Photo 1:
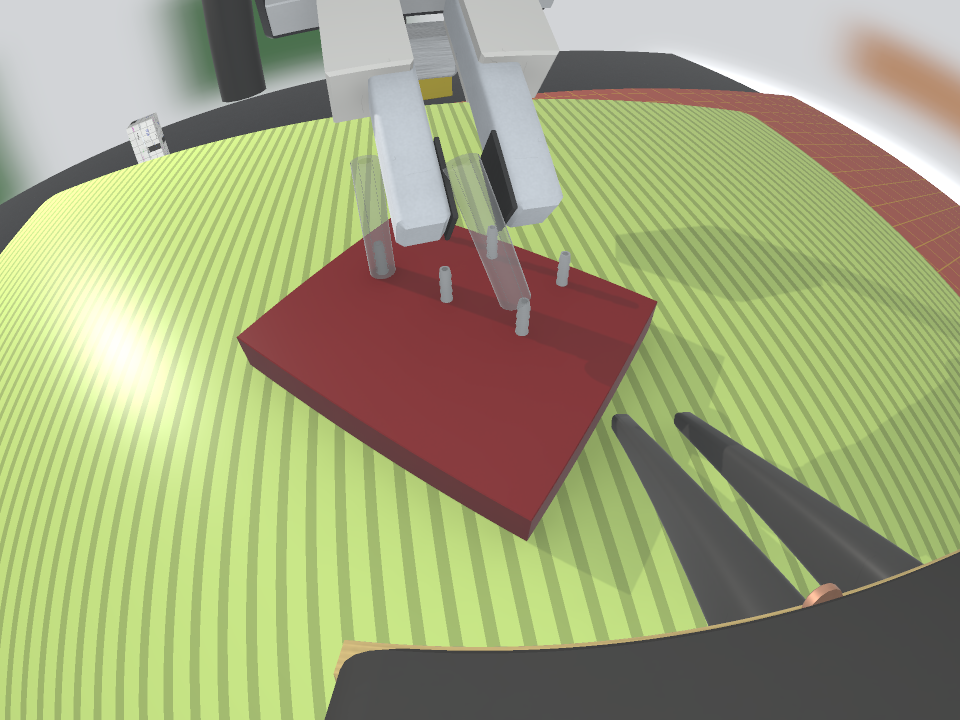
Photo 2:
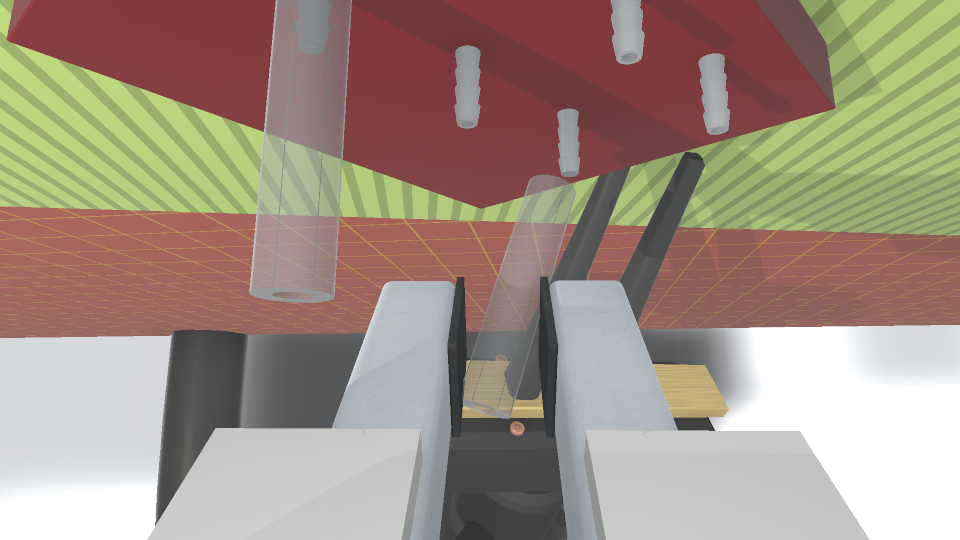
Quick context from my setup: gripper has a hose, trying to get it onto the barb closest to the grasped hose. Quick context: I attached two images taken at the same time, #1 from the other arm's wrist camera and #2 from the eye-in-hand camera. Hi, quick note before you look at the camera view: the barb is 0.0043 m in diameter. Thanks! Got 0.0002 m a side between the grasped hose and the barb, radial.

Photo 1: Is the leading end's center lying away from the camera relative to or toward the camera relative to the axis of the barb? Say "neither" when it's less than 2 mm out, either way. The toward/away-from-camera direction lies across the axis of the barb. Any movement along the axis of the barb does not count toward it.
Toward
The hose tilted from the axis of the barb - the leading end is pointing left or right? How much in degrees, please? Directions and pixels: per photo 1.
Right, 19°
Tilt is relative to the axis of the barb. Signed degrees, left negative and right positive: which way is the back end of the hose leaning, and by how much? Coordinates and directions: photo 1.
-19°
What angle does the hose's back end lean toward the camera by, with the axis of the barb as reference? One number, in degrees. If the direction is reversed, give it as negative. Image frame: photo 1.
-2
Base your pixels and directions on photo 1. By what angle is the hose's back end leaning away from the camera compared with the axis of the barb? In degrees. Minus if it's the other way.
2
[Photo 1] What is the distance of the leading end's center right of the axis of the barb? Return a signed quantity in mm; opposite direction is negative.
-2.6
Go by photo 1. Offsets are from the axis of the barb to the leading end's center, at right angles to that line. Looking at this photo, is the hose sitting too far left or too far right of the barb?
It's sitting too far left.
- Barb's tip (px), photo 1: (524, 301)
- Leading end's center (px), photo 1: (515, 299)
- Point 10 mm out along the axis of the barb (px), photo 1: (526, 275)
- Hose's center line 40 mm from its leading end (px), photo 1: (469, 182)
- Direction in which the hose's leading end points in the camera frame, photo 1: [0.33, 0.67, 0.66]
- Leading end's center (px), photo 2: (552, 187)
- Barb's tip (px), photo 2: (569, 174)
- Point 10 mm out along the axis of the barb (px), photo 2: (571, 222)
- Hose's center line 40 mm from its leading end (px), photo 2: (493, 376)
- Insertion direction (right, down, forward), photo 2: [0.00, -0.97, 0.23]
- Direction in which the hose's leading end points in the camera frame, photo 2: [0.30, -0.88, 0.36]
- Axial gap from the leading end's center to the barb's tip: 2.3 mm
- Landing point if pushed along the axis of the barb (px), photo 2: (552, 176)
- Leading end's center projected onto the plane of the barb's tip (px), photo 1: (515, 305)
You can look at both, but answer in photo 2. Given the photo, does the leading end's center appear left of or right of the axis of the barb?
Left
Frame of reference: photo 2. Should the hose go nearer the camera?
Yes
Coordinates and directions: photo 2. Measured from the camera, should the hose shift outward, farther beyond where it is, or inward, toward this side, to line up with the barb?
Inward
